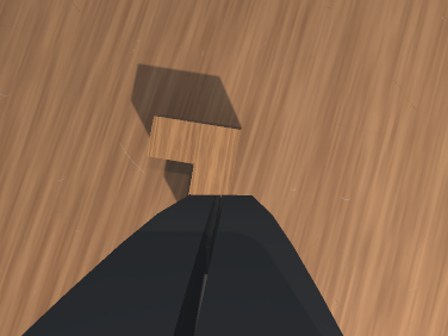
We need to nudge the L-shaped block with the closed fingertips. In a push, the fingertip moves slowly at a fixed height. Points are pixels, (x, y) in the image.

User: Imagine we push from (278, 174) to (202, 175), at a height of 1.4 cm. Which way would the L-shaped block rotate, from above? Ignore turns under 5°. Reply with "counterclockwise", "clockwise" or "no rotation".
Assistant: clockwise
